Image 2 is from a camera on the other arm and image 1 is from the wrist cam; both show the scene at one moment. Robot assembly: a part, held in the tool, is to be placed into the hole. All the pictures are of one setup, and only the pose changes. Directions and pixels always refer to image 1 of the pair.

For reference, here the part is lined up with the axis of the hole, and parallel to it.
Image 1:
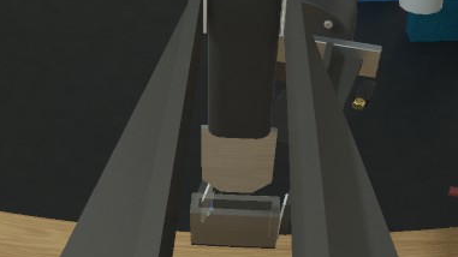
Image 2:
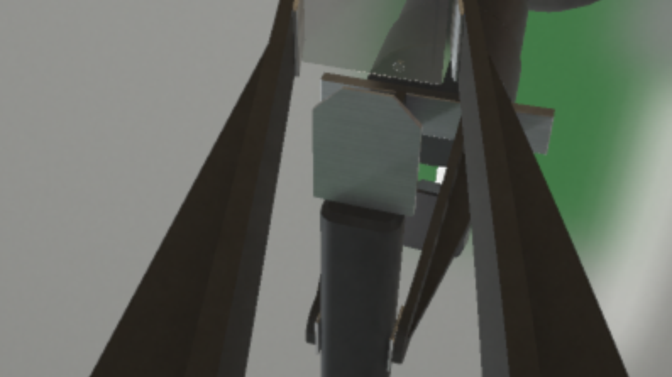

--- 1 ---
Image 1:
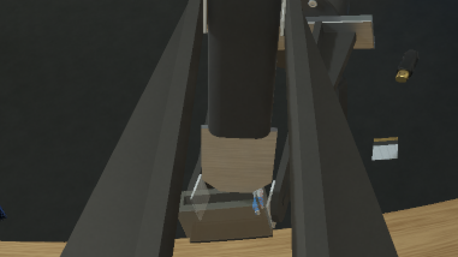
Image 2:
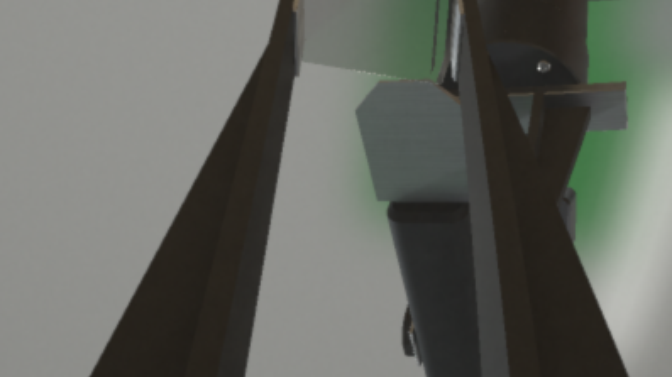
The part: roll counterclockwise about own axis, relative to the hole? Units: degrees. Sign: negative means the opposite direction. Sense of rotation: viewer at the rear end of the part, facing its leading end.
0
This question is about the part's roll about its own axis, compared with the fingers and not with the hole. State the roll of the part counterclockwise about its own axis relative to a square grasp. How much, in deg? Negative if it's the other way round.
0
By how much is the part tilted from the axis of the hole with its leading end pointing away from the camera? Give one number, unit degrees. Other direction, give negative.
4
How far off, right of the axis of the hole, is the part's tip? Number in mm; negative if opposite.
7.5
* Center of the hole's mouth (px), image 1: (219, 197)
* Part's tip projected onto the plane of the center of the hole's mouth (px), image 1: (238, 199)

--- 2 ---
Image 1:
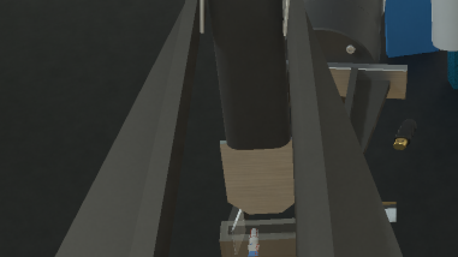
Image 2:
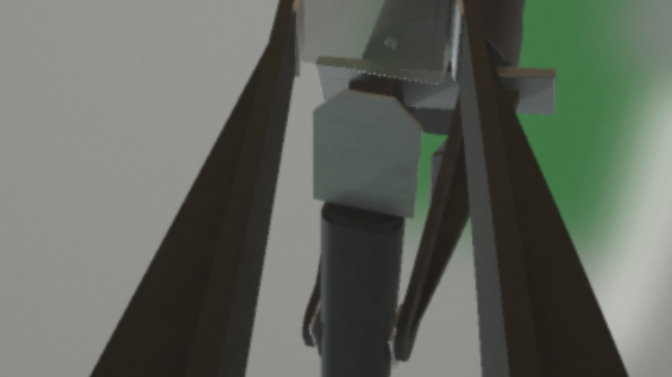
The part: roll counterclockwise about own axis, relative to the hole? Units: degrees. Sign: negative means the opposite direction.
0
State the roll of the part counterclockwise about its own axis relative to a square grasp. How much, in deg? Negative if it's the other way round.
0
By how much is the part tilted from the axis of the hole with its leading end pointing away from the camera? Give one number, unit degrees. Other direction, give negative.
0
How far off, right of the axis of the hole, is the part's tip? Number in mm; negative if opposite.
0.1
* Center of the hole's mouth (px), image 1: (266, 228)
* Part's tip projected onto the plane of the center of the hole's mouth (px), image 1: (266, 229)

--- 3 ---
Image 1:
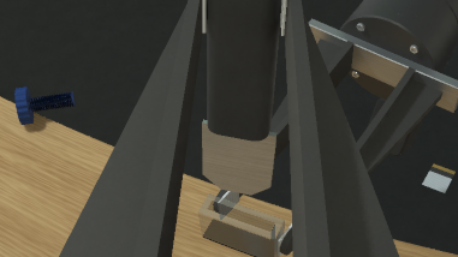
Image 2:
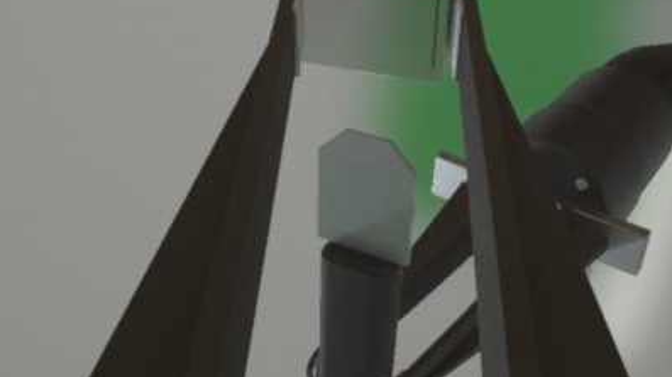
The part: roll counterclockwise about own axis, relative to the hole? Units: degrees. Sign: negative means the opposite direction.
11
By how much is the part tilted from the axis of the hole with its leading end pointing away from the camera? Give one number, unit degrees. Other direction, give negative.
-6
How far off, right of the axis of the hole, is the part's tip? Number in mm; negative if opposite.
-1.1
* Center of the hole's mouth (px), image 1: (240, 216)
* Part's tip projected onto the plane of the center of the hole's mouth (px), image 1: (238, 220)

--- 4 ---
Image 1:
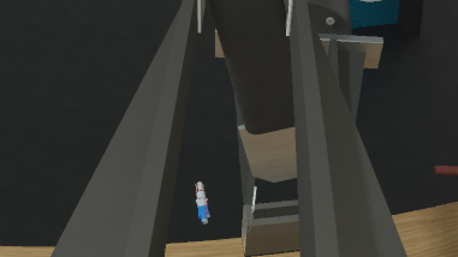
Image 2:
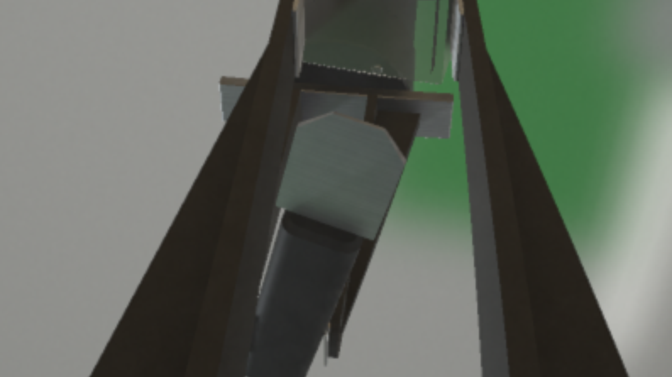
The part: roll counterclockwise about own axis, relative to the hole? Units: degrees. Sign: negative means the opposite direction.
-2
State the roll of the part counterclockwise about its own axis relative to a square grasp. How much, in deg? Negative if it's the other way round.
8
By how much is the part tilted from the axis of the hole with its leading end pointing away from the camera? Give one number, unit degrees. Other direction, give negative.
6
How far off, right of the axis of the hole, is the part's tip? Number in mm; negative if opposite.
-2.3
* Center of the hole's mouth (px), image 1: (289, 210)
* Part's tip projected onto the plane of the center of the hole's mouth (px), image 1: (286, 196)

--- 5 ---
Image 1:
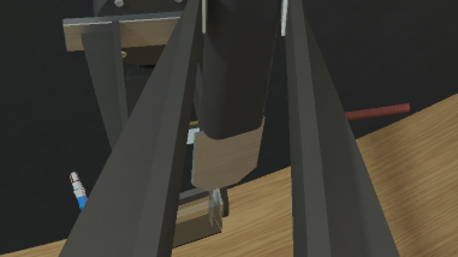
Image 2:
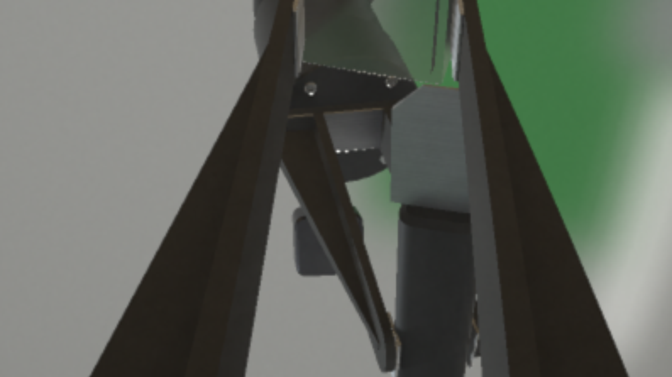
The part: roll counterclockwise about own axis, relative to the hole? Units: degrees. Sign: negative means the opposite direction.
0
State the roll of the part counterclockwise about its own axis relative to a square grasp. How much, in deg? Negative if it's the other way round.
27
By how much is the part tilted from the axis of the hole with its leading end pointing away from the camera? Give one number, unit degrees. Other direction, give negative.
-2
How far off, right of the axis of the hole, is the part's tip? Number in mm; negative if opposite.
18.4
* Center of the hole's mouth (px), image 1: (177, 205)
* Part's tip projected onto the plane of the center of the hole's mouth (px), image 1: (222, 192)
